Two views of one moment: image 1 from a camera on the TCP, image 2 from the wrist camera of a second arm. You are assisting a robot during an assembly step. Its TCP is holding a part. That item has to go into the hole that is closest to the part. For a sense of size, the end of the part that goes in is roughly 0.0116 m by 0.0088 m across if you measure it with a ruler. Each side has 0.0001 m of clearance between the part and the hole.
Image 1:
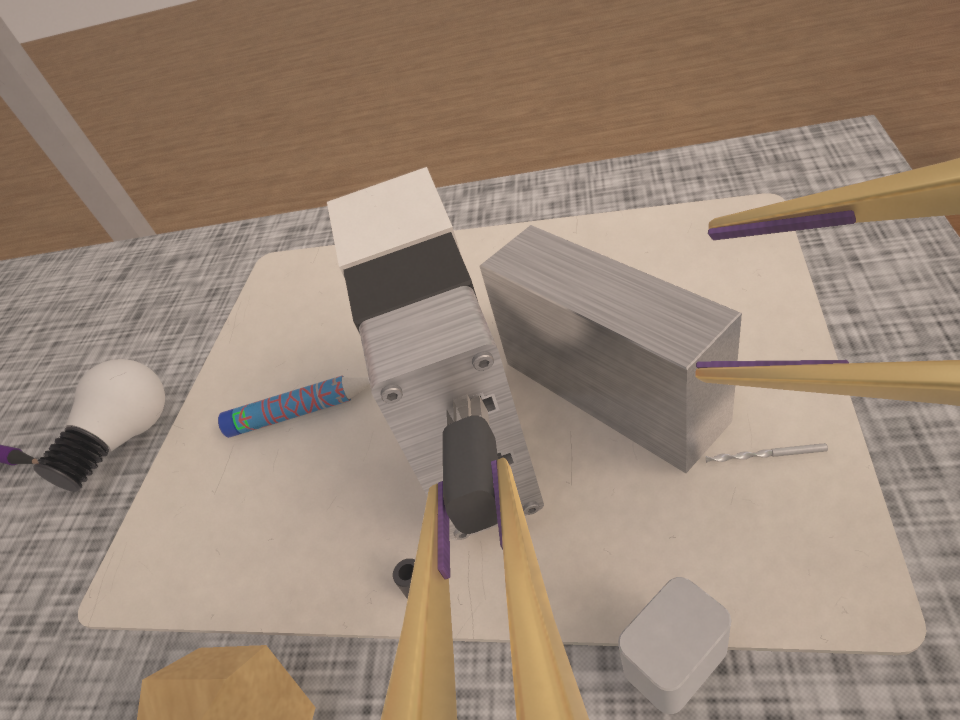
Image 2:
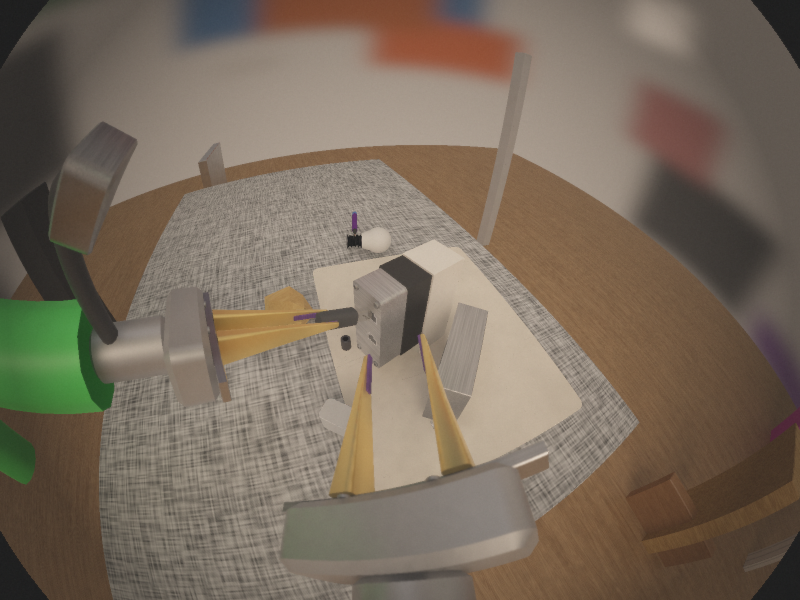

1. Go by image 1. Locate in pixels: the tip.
[467, 409]
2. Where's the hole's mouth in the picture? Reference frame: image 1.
[476, 408]
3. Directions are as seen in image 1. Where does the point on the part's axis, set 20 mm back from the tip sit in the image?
[469, 446]
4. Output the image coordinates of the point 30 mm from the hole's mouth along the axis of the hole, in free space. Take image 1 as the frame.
[502, 481]
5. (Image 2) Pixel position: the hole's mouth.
[372, 317]
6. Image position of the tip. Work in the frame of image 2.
[368, 313]
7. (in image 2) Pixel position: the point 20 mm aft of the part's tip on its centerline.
[349, 316]
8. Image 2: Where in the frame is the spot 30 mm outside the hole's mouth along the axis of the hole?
[344, 332]
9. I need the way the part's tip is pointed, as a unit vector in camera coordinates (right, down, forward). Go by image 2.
[0.77, -0.11, 0.63]
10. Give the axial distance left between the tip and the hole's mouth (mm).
2.0 mm
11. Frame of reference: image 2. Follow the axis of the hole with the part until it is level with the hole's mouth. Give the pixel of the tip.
[370, 312]
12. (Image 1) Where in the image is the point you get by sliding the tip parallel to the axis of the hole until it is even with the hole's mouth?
[465, 405]
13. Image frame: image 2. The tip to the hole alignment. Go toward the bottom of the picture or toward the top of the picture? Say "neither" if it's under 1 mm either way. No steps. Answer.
down
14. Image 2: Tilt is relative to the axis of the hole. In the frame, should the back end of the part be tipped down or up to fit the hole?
down
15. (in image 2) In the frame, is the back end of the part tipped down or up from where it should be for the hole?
up
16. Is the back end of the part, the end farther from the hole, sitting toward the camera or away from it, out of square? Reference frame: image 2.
Toward the camera
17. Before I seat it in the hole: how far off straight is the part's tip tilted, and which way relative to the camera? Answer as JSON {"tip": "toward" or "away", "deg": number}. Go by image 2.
{"tip": "away", "deg": 10}
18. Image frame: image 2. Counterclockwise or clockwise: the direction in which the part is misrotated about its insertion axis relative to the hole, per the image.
counterclockwise
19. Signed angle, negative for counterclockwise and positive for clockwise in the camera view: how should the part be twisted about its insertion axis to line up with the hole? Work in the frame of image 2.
8°
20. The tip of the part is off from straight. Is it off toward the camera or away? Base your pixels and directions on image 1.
away
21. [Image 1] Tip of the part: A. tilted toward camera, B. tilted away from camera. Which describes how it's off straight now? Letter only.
B
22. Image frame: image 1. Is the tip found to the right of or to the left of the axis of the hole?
left
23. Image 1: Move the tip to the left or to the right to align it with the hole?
right
